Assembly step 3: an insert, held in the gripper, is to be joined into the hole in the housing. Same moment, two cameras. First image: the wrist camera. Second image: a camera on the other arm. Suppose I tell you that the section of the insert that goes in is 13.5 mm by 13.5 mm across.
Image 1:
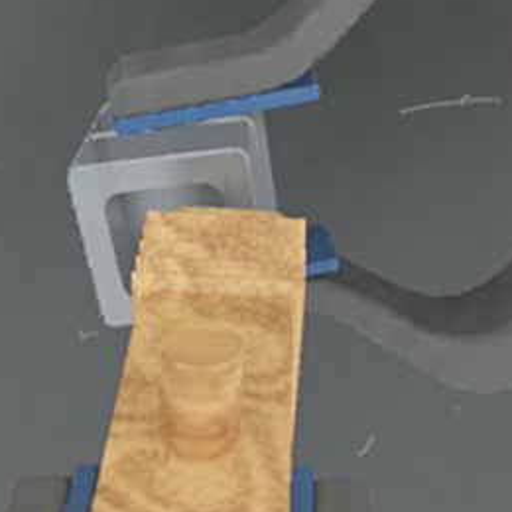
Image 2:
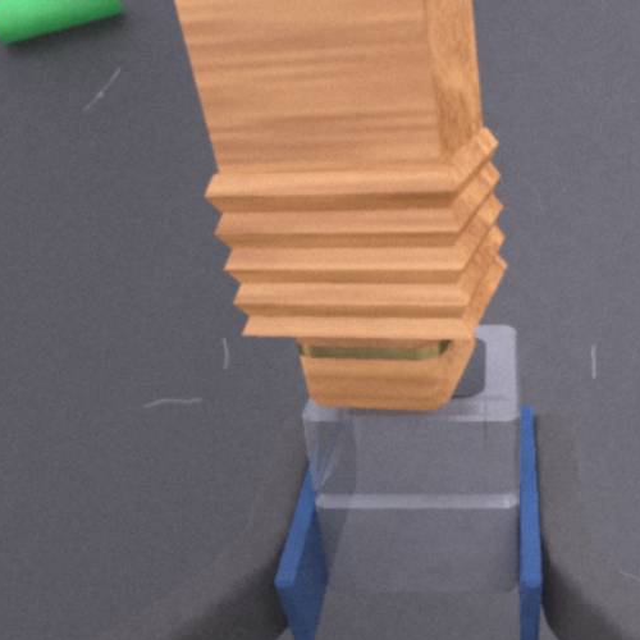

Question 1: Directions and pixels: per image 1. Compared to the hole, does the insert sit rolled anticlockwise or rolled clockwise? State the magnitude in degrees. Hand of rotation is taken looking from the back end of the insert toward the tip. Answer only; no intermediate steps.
11.0° clockwise

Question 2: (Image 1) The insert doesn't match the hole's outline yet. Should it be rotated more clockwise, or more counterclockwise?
It should be rotated more counterclockwise.

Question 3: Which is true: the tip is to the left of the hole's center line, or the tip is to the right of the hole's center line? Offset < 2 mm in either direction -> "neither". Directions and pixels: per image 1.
Right

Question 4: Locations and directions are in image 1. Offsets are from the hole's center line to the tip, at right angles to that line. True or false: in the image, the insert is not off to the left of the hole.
True

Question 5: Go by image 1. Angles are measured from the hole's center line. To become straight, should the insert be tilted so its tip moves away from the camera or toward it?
It should be tilted so its tip moves away from the camera.

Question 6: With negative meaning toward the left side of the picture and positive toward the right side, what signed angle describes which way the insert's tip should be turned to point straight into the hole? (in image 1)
+2.1°

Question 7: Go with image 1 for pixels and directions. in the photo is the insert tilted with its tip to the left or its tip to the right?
left
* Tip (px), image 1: (228, 258)
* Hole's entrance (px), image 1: (171, 243)
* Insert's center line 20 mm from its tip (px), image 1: (216, 362)
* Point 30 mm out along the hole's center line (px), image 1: (131, 384)
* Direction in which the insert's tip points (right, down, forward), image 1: [0.04, -0.60, 0.80]
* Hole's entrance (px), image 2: (421, 364)
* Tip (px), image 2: (397, 373)
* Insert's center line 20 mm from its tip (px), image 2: (363, 166)
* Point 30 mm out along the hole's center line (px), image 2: (404, 64)
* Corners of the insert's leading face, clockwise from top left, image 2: (359, 341), (476, 344), (443, 411), (308, 405)
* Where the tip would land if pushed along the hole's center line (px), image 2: (399, 396)
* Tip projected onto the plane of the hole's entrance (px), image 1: (230, 248)

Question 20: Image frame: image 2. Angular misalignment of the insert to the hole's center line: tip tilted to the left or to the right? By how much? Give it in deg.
4.4° right

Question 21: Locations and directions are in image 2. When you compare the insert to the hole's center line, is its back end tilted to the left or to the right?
Left
